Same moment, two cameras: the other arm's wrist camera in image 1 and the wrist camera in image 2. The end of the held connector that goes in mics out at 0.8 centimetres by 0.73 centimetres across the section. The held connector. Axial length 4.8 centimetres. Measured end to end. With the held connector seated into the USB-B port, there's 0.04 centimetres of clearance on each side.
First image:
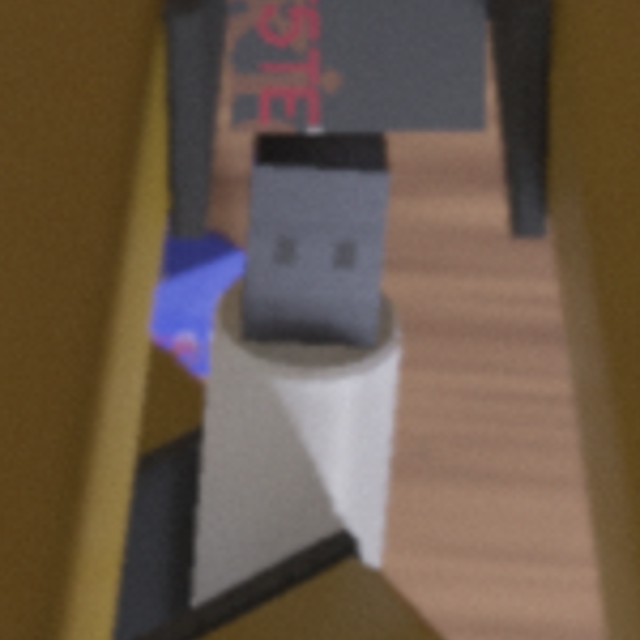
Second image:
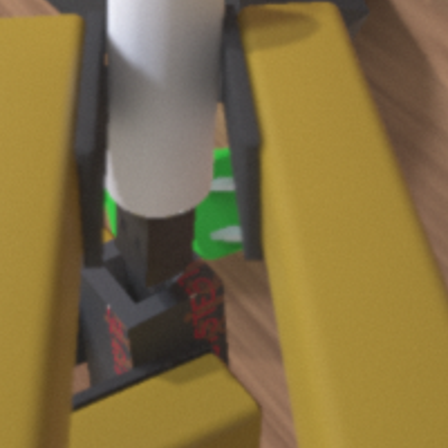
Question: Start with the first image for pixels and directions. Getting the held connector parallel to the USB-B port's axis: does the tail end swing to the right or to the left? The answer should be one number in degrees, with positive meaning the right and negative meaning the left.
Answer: +4
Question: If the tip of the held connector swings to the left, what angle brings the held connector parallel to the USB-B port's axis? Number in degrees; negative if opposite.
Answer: +4
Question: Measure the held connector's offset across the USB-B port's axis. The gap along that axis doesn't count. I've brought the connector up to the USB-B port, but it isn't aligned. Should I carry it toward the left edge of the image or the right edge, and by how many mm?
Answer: The right edge, 2.2 mm
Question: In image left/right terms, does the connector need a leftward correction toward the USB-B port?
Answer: No
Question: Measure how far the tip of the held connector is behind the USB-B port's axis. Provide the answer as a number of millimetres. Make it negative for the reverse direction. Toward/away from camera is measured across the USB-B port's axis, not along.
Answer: +0.5
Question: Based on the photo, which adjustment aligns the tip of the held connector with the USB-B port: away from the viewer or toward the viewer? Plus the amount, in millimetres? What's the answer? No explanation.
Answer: 0.5 mm toward
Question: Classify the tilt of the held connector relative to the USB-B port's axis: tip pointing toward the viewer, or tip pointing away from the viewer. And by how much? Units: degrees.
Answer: 5 degrees toward
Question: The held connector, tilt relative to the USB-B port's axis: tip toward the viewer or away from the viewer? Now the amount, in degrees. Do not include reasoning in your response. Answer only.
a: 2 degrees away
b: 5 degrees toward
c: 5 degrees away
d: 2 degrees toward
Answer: b
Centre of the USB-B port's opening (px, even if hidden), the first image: x=357, y=85
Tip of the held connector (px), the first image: x=320, y=135
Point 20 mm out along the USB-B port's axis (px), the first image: x=357, y=397
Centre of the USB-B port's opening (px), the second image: x=145, y=269
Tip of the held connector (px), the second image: x=155, y=258
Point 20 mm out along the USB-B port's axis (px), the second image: x=130, y=145
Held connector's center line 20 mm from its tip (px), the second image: x=160, y=132
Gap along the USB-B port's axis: 3.3 mm
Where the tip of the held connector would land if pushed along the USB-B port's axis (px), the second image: x=158, y=278
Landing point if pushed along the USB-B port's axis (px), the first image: x=320, y=82
